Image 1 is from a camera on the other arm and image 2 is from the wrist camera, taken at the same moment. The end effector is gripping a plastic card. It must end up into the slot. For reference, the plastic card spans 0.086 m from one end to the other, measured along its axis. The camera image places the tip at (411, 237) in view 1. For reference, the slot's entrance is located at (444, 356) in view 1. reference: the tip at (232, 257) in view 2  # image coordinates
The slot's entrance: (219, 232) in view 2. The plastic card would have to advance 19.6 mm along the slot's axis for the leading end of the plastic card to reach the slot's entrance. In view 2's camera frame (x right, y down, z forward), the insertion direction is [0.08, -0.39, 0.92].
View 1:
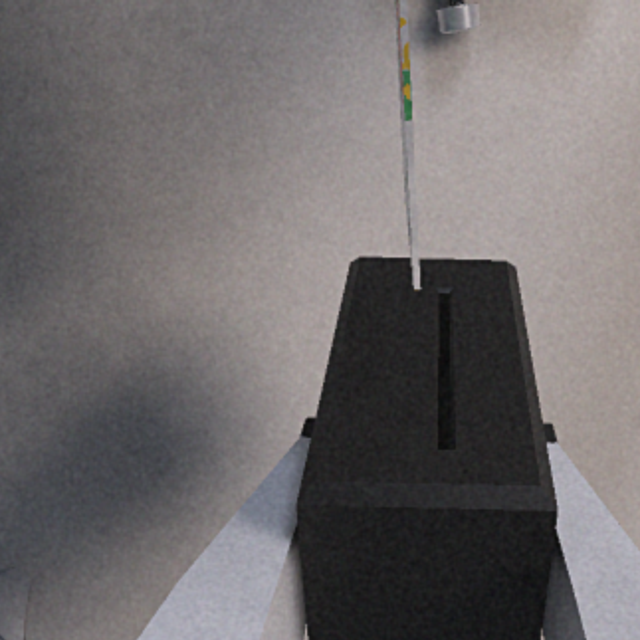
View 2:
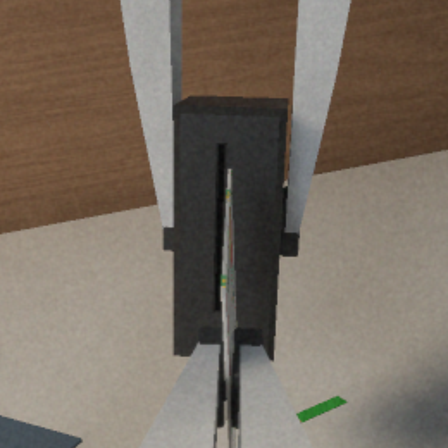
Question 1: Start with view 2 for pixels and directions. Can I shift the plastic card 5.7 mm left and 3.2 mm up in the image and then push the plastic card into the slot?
No. Swing the plastic card's tail end 3.4° left and 5.8° up in the image, pivoting on its tip. Roll it 3.4° clockwise, as seen from its tail end. Then make that move, and push it straight in.
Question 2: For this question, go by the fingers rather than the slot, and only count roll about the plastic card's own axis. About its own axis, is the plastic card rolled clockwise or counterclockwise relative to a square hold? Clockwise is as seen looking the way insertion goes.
Counterclockwise
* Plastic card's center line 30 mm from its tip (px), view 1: (400, 26)
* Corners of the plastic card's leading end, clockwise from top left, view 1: (405, 200), (410, 200), (420, 287), (413, 287)
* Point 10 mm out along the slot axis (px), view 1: (446, 302)
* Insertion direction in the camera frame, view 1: [-0.03, 0.81, 0.59]
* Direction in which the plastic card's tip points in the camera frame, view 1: [0.03, 0.86, 0.50]
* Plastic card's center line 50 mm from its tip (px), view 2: (230, 330)
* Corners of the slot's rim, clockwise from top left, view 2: (218, 146), (224, 146), (220, 310), (214, 310)
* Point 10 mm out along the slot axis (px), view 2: (216, 239)
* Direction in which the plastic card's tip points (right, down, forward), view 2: [0.02, -0.48, 0.88]
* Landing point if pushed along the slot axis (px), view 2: (237, 241)
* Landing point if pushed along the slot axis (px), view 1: (410, 347)
